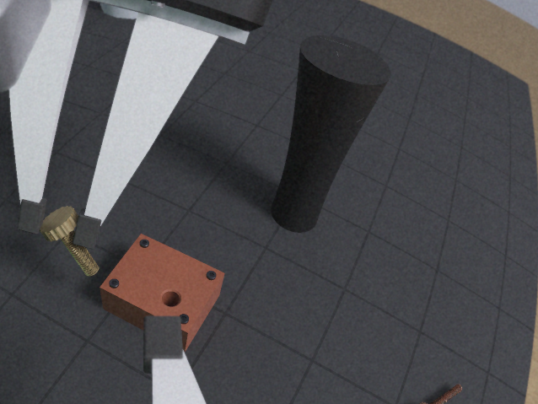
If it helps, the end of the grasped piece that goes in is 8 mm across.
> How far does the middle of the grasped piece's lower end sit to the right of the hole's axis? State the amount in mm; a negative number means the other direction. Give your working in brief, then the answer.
Bottom at (92, 271), hole at (170, 297)
Gap along the axis ≈ 10.7 mm
Pushed straight in, it lands at (94, 282)
Its miss has a component of 75.5 px to the left
Scale that way ≈ 1.92 px/mm
Offset = 75.5 / 1.92 = 39.3 mm
Answer: -39.3

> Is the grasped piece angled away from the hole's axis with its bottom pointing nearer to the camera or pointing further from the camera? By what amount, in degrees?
Nearer, 18 degrees

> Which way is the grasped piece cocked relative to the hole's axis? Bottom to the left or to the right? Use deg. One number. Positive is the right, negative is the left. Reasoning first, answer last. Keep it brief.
Bottom at (92, 271)
30 mm back along its center line: (61, 227)
If it were straight, that would be at (86, 234)
The difference has a component of 26.3 px to the left
At about 2.13 px/mm, that's 26.3 / 2.13 = 12.3 mm
Its rear end leans asin(12.3 / 30) = 24° that way, so its bottom points to the right
Answer: 24

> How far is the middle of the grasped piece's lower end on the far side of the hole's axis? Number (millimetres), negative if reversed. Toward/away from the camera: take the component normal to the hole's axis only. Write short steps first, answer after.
Bottom at (92, 271), hole at (170, 297)
Gap along the axis ≈ 10.7 mm
Pushed straight in, it lands at (94, 282)
Its miss has a component of 19.1 px further from the camera
Scale that way ≈ 1.63 px/mm
Offset = 19.1 / 1.63 = 11.7 mm
Answer: 11.7
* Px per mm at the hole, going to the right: 1.9
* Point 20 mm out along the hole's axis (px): (172, 276)
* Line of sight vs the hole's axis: 31 degrees
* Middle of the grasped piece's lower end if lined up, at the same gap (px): (171, 286)
